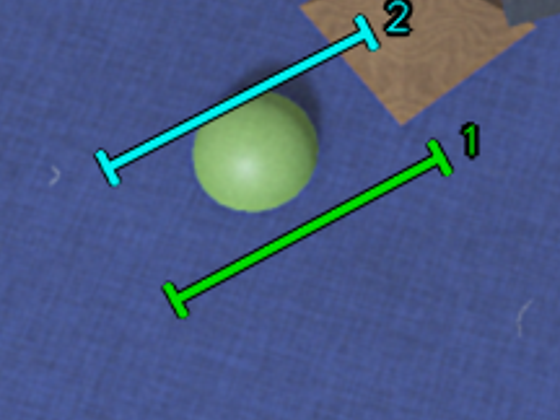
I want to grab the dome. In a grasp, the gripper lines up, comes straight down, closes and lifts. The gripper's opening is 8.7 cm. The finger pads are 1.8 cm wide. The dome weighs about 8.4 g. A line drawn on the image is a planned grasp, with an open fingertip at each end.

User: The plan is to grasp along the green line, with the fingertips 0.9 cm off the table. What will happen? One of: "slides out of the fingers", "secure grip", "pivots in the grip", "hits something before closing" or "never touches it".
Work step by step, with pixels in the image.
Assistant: Open fingertips: [175, 300] and [439, 157]
Way in: clear.
Between the pads: nothing. They close 0.8 cm to the side of it.
Answer: never touches it
